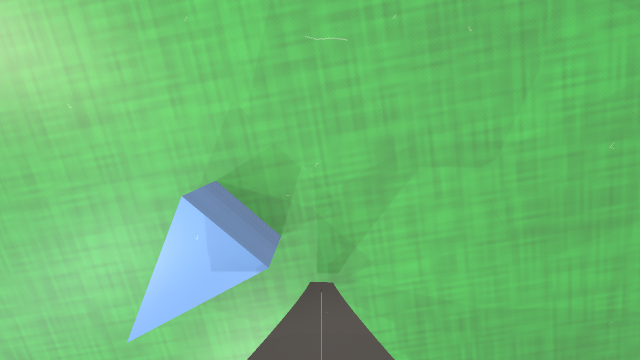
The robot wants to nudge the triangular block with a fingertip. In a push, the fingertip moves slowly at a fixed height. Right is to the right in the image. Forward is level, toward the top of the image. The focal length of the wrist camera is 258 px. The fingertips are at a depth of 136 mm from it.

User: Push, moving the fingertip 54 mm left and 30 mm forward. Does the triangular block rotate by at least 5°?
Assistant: Yes
